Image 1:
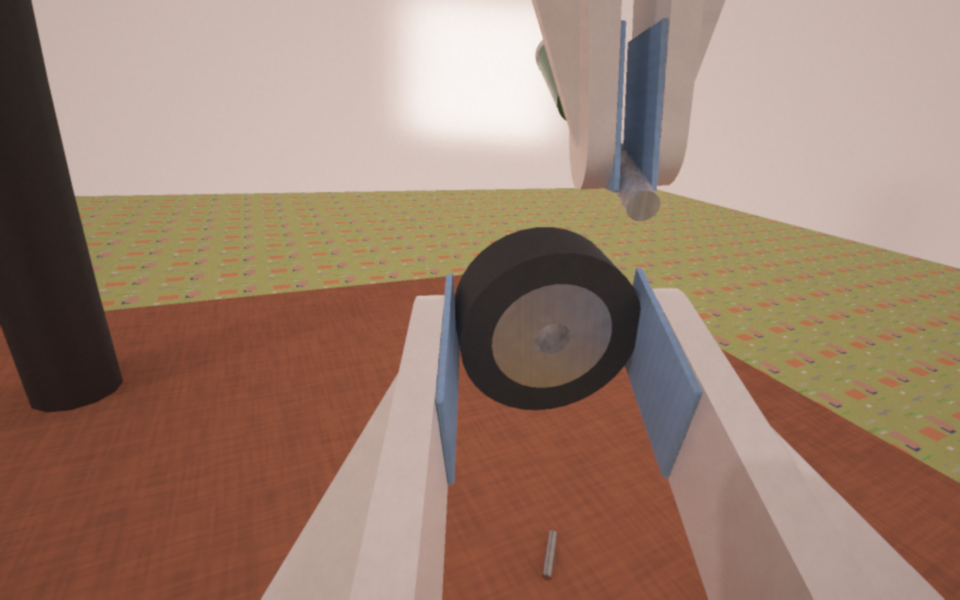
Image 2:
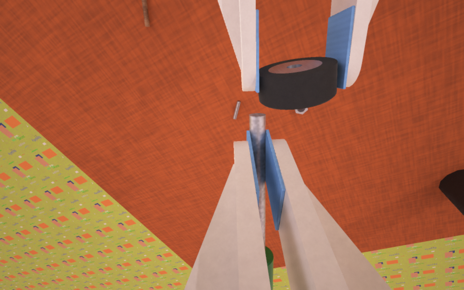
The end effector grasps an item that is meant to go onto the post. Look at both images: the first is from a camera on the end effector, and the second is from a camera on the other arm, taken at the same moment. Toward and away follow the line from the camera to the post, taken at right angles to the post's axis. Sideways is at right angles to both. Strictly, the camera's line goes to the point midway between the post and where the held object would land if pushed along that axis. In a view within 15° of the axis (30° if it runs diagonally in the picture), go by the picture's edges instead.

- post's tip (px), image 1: (643, 206)
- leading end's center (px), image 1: (534, 302)
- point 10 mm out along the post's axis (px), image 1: (662, 238)
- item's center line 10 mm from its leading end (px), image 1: (549, 332)
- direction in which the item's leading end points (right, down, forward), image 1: [-0.16, -0.47, 0.87]
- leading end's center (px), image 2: (296, 96)
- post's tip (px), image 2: (257, 114)
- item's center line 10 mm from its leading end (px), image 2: (294, 71)
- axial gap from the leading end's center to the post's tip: 3.2 mm
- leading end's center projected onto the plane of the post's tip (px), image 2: (295, 104)
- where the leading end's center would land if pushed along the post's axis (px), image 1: (533, 292)
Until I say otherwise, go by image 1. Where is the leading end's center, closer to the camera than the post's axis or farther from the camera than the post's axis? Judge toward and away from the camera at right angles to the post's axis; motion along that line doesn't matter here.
farther
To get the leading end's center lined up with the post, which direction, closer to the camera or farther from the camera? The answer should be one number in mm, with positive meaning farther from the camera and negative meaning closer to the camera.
-9.8
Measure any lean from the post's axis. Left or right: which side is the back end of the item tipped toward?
Right
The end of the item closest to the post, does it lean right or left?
It leans left.
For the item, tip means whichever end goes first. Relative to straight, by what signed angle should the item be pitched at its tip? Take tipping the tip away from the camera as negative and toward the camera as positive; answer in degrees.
+6°
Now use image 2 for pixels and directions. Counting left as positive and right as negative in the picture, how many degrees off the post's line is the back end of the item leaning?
6°
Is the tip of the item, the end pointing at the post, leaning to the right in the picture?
Yes
